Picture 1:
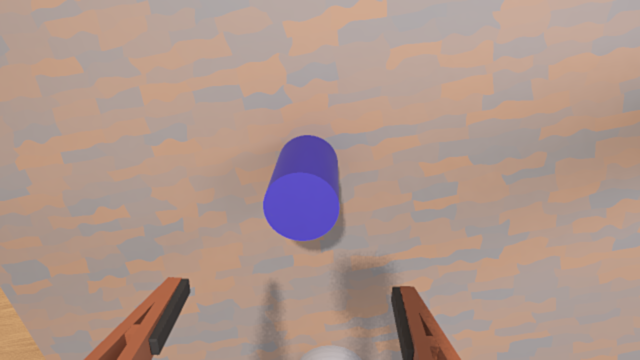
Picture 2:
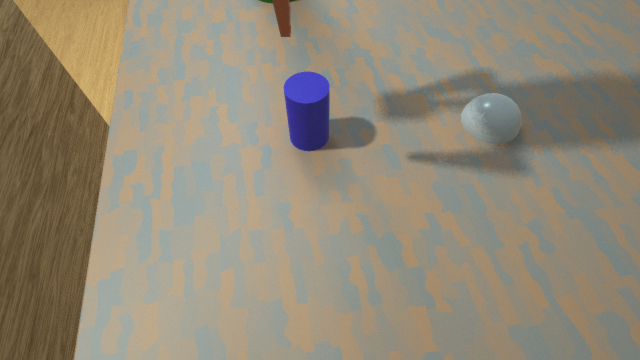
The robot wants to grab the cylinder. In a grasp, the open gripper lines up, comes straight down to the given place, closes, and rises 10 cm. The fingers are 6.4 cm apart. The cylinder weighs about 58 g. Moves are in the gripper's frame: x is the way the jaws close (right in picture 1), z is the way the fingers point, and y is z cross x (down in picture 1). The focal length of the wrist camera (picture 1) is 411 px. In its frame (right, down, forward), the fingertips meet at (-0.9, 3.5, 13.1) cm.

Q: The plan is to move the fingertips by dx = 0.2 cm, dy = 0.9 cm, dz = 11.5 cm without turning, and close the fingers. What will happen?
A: It's held firmly, and lifts cleanly.

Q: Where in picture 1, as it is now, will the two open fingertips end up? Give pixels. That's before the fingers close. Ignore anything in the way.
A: (258, 175) and (367, 179)
